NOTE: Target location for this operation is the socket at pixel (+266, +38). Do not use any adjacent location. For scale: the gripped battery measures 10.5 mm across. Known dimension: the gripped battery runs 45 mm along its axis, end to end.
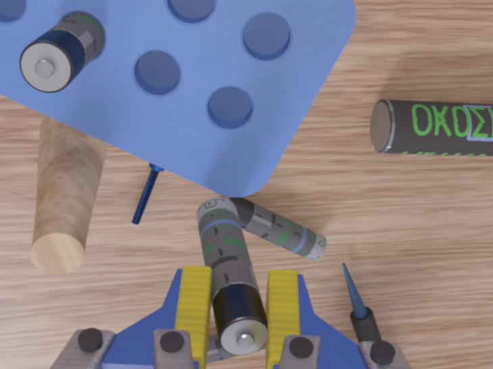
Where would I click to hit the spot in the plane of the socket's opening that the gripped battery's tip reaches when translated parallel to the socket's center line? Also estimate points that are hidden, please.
[216, 208]

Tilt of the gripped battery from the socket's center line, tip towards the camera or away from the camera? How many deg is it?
Towards, 6°

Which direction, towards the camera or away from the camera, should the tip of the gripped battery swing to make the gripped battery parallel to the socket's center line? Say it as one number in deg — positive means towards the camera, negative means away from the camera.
-6

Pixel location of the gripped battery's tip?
[216, 213]

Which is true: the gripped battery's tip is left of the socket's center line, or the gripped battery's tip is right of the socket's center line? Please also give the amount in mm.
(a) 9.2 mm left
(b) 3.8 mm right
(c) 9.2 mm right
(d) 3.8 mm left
a

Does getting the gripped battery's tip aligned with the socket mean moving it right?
Yes

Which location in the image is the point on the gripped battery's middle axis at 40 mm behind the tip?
[241, 323]

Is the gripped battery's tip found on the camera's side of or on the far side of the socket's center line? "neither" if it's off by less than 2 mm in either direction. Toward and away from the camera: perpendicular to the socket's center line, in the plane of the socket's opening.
Far side

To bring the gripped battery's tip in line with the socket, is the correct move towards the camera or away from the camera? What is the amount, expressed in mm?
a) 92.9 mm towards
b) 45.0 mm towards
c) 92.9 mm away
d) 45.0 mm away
b

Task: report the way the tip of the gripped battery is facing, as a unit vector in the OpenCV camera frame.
[-0.17, -0.52, 0.84]

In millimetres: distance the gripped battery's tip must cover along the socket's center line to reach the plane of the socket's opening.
Can't tell exactly when looking along the axis: probably 0 to 15 mm. A side view would settle it.

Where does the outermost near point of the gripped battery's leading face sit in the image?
[217, 197]

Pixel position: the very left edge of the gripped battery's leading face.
[196, 214]

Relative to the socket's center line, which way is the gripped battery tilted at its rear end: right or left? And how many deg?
Right, 11°

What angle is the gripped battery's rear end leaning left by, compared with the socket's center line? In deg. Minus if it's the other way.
-11
